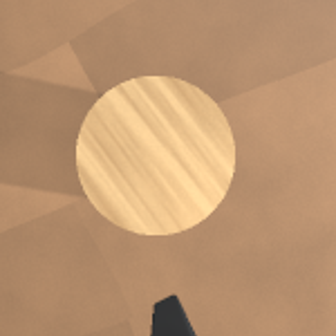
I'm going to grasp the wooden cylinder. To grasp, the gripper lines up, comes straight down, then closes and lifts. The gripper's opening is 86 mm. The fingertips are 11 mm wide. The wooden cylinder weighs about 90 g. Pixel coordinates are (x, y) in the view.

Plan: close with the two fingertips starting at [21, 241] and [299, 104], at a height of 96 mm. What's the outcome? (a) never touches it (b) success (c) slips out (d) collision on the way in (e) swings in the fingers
b
